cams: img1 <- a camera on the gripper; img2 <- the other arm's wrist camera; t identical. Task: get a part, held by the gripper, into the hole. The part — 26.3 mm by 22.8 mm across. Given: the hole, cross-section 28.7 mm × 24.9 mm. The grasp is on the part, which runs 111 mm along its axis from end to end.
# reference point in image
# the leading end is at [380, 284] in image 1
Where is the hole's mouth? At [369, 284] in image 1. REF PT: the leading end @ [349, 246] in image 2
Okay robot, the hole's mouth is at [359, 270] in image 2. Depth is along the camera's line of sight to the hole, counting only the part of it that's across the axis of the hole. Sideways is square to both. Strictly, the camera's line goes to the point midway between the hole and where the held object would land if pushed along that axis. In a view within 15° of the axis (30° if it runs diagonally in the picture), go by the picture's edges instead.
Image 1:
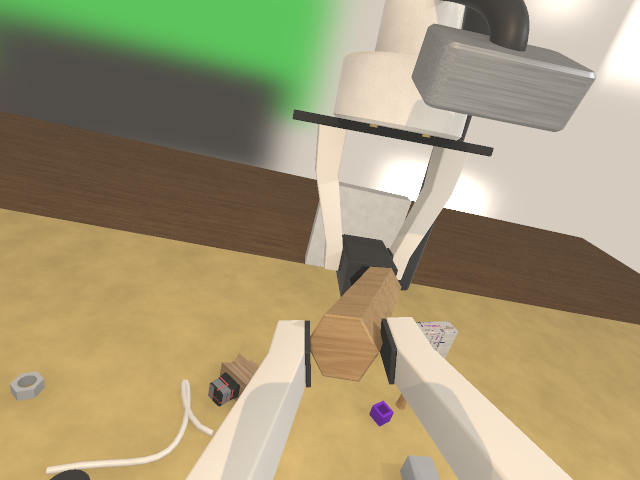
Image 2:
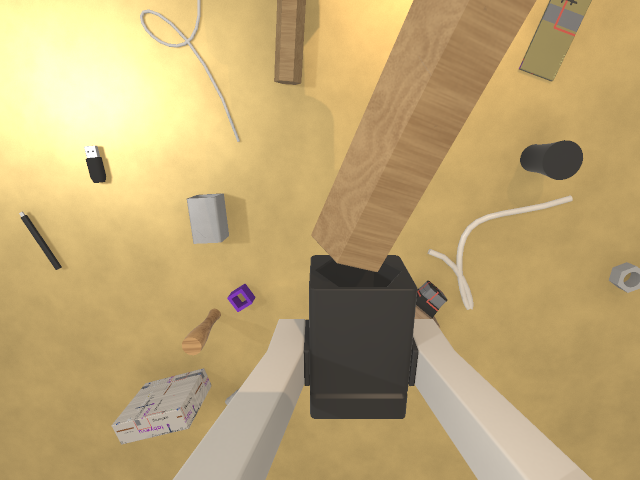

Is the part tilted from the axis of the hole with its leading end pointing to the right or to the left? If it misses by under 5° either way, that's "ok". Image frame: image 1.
Right
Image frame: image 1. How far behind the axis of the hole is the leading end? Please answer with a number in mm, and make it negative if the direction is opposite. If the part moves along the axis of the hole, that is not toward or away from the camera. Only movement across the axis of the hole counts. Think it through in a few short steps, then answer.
Image 1: leading end at [380, 284], hole at [369, 284]
Image 2: leading end at [349, 246], hole at [359, 270]
Let g be the gap along the axis, d the offset away from image 1's camera, and s the offset to the right in image 1
s ≈ 6.8 mm
In image 1 it looks 2.5 mm out along the axis: 0.5 g + 0.86 d - 0.02 s = 2.5
In image 2 it looks 7.4 mm out along the axis: 0.92 g + 0.31 d - 0.24 s = 7.4
Solving: g = 10.9 mm, d = -3.3 mm
=> -3.3
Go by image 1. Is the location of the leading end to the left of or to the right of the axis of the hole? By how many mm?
6.8 mm right
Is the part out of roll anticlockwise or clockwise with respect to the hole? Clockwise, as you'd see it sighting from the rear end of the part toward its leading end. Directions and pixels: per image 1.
Anticlockwise
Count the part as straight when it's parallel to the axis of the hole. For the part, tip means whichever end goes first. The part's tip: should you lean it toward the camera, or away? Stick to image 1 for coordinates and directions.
toward
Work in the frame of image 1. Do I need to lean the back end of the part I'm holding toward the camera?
No.
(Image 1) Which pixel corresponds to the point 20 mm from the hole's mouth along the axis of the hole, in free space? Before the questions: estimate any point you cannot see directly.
[374, 300]
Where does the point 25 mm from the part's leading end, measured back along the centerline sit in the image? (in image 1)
[374, 293]
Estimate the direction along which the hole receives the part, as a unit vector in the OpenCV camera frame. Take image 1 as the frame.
[-0.04, -0.37, 0.93]
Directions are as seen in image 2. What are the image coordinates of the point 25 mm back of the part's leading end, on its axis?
[384, 176]
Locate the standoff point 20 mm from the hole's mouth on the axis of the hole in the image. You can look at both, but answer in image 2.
[361, 213]
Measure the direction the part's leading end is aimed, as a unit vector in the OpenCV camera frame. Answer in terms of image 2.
[-0.36, 0.79, 0.50]
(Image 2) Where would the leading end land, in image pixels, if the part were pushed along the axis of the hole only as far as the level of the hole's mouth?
[348, 277]
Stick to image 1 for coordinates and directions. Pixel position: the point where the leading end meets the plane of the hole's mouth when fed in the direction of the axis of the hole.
[377, 277]
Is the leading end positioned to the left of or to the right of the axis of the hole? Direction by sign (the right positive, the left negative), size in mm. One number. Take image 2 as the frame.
-3.5
